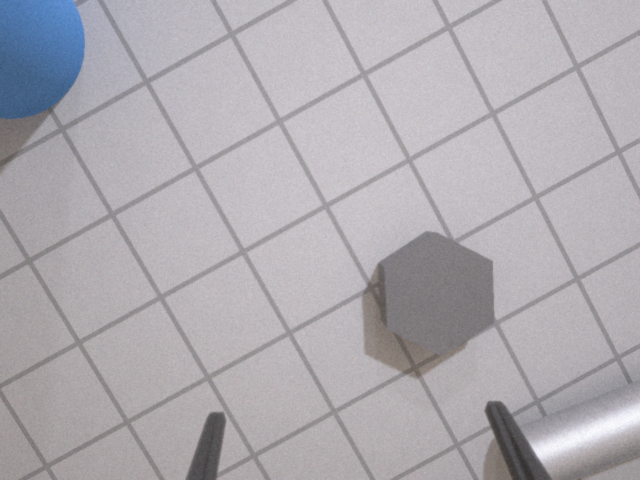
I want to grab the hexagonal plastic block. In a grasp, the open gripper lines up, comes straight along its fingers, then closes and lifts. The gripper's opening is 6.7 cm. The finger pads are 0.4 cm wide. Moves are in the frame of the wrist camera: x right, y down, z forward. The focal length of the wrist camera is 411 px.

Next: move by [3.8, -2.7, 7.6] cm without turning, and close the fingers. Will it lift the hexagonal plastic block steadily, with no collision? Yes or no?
Yes

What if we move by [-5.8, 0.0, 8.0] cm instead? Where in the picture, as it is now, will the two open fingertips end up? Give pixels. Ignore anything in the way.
[136, 339] and [286, 334]

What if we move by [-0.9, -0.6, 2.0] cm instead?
[212, 368] and [430, 360]
